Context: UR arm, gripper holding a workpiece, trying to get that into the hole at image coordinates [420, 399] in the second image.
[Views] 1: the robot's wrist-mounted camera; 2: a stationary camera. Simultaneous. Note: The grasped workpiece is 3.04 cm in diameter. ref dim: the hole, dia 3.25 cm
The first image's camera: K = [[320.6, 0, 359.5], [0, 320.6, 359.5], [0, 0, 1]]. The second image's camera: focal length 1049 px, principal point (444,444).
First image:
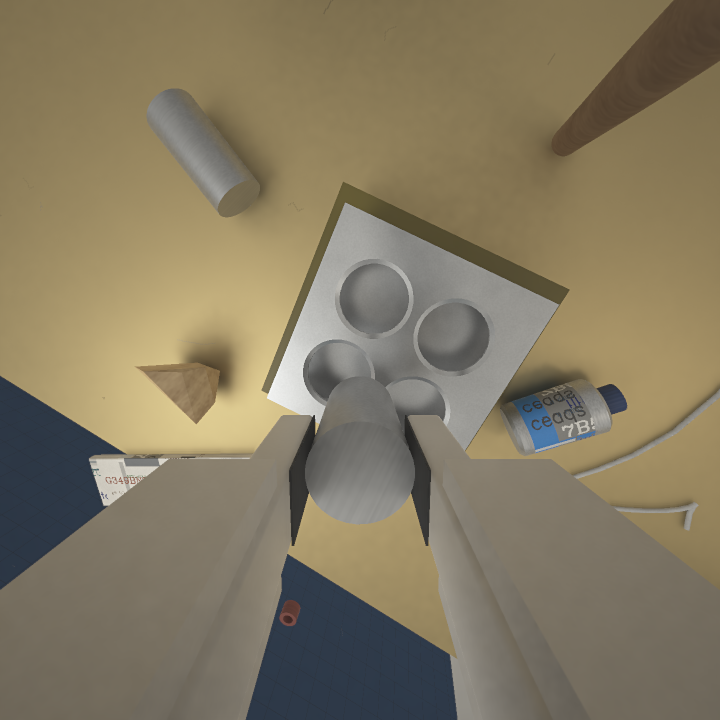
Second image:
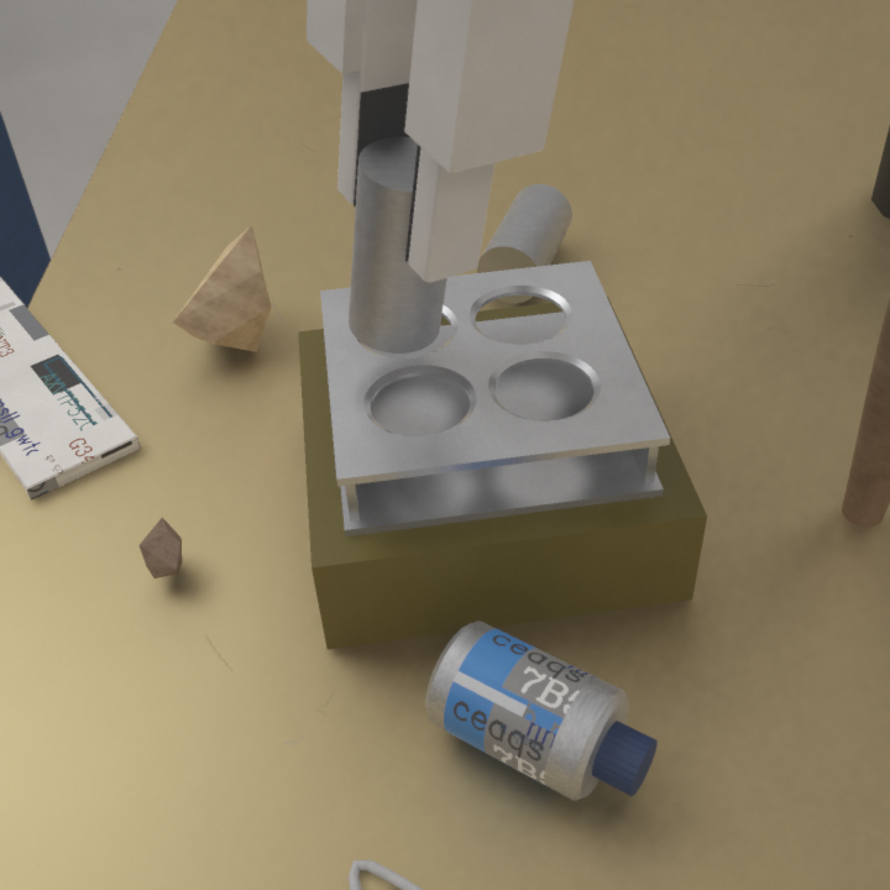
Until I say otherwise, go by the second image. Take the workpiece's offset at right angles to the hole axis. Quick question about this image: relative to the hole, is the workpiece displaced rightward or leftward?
It's displaced leftward.
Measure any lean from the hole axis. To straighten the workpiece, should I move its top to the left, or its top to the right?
Top to the left
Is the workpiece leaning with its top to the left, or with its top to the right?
Top to the right
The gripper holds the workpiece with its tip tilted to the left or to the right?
The tip is tilted to the left.
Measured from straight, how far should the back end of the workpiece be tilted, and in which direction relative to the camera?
4°, away from the camera
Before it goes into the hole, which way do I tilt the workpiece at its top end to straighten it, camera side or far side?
Far side
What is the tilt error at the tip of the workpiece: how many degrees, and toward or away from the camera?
4° away from the camera
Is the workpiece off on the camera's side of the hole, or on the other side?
the other side
